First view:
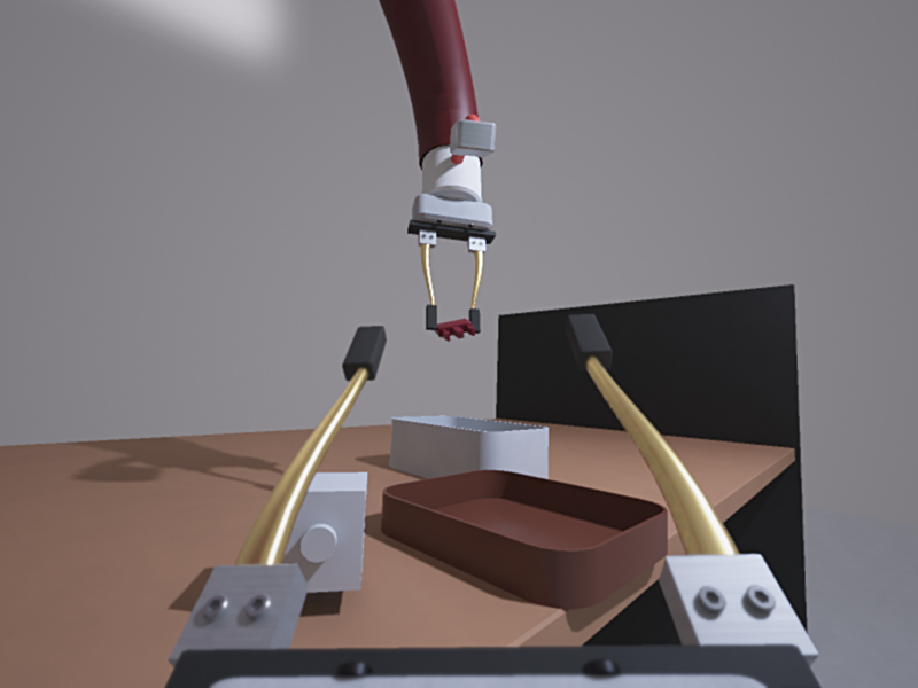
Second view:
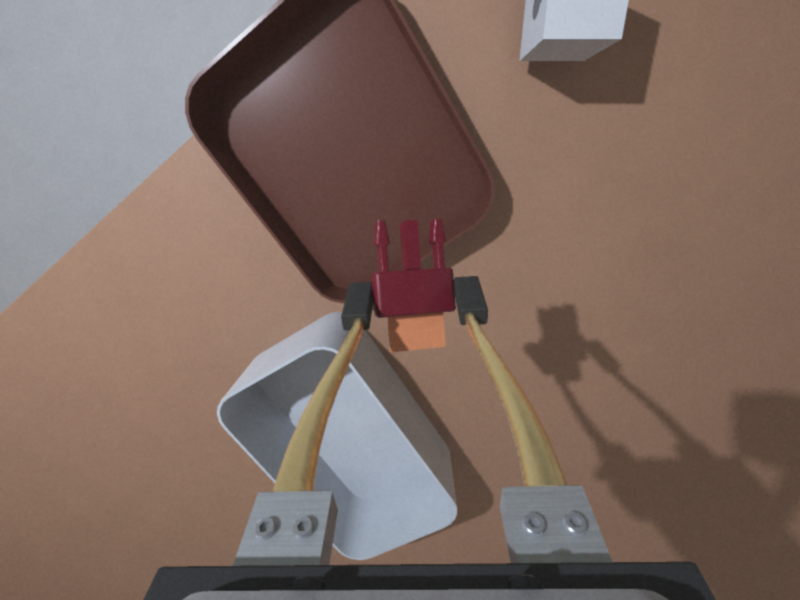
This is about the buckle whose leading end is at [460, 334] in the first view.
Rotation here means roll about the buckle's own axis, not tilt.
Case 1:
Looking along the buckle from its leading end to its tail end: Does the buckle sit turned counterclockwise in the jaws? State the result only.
Yes

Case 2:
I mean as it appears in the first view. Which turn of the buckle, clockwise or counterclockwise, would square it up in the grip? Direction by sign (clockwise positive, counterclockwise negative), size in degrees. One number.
16

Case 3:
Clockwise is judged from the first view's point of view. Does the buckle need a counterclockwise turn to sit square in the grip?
No
